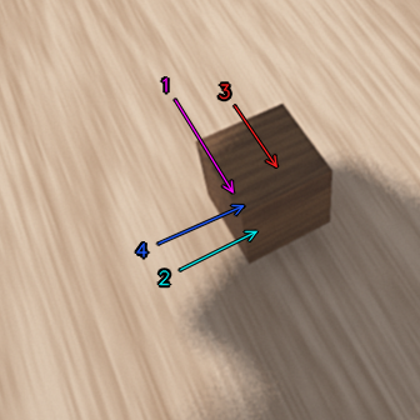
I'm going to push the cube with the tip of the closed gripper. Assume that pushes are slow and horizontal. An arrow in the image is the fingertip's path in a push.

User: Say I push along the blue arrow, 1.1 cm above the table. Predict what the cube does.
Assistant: It slides along with almost no turn.
